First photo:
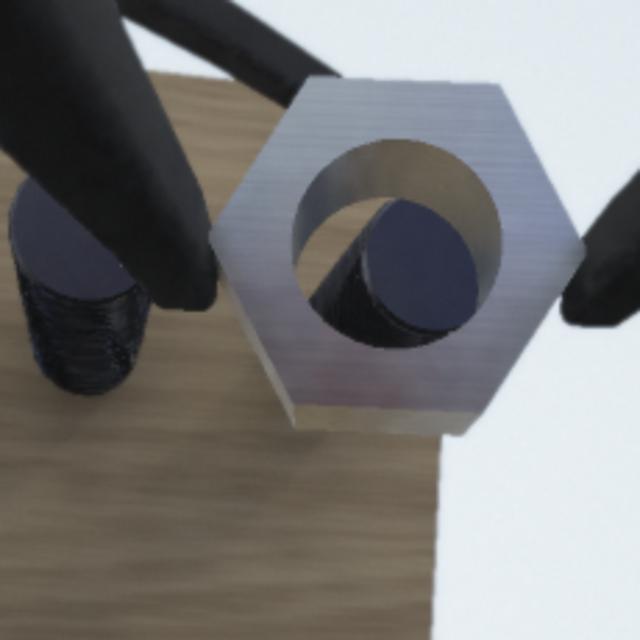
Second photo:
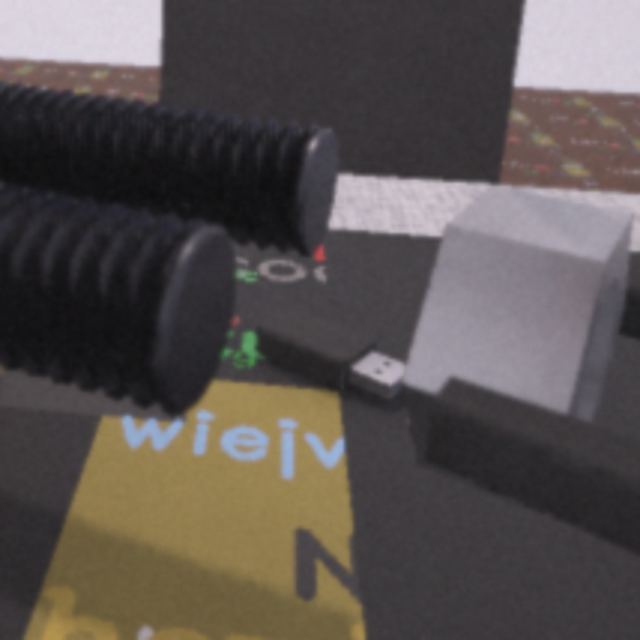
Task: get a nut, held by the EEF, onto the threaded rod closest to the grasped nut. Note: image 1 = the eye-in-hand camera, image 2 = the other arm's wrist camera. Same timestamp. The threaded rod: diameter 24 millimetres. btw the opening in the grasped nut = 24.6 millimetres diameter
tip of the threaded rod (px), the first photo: (434, 260)
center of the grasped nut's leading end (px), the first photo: (385, 289)
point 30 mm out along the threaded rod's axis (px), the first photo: (500, 199)
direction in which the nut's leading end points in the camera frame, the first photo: [0.03, 0.01, 1.00]
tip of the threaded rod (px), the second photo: (322, 193)
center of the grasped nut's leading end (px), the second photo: (454, 320)
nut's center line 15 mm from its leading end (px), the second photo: (556, 351)
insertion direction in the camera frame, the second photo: [-0.91, -0.14, 0.38]
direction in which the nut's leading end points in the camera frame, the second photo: [-0.82, -0.18, 0.54]
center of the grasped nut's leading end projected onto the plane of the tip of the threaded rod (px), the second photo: (294, 286)
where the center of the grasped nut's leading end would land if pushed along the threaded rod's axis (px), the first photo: (344, 329)
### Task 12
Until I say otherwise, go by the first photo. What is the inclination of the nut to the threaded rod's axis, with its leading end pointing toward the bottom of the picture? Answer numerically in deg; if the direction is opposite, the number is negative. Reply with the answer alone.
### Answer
1
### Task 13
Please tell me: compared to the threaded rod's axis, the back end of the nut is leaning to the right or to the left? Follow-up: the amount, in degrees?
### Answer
11° left
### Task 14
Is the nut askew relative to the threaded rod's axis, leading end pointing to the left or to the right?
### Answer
right
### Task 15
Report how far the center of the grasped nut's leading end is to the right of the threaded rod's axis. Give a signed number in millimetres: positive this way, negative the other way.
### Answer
-14.4
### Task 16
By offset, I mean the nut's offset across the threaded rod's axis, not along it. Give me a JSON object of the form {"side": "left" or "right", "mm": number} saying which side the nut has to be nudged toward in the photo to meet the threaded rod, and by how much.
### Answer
{"side": "right", "mm": 14.4}
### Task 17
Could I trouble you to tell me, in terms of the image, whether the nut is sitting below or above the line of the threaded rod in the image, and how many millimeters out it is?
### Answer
Below, 11.4 mm
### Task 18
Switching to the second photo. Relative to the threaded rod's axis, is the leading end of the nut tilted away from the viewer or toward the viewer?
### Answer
away
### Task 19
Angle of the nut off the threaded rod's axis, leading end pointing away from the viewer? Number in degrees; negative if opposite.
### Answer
10
